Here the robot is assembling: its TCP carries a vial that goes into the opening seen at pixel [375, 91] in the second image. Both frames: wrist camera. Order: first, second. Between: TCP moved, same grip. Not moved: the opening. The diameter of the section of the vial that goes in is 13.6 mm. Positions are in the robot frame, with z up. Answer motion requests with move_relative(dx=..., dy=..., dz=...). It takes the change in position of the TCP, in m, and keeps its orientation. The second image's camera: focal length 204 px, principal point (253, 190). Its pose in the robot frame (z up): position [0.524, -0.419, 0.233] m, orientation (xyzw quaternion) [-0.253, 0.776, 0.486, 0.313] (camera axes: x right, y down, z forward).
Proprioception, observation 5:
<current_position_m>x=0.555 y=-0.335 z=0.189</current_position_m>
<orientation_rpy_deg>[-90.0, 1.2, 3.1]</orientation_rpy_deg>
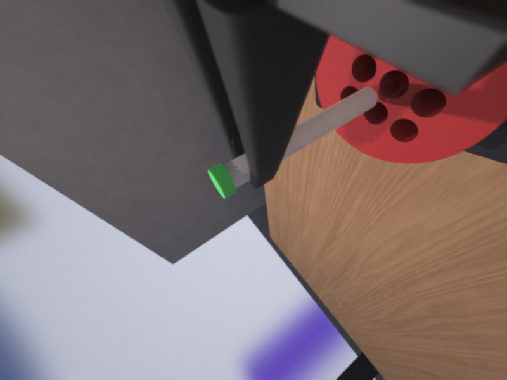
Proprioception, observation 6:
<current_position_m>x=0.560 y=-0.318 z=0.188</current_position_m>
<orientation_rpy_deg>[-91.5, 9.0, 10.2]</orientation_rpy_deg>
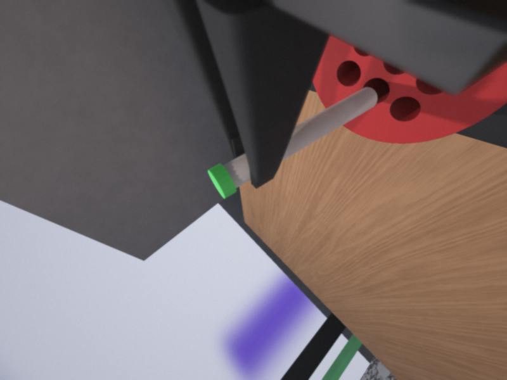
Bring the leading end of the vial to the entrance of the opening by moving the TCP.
move_relative(dx=0.001, dy=0.001, dz=-0.011)
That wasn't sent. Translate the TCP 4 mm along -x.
move_relative(dx=-0.004, dy=0.000, dz=0.000)
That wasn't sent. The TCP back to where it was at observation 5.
move_relative(dx=-0.005, dy=-0.017, dz=0.001)
